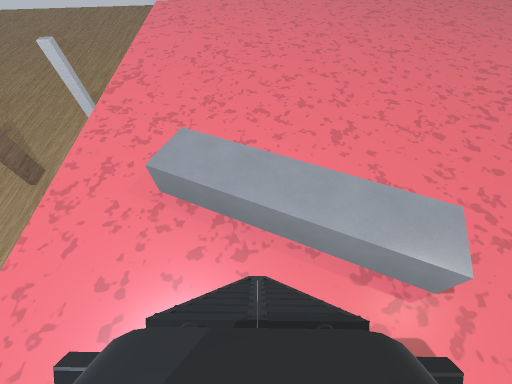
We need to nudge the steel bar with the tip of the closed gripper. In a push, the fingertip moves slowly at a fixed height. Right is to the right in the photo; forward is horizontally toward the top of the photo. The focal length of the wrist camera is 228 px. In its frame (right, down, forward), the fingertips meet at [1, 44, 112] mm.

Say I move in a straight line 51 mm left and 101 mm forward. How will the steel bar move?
It slides, and turns clockwise by about 15° (seen from above).

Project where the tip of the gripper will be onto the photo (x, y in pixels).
[189, 144]

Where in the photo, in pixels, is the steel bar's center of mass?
[289, 197]
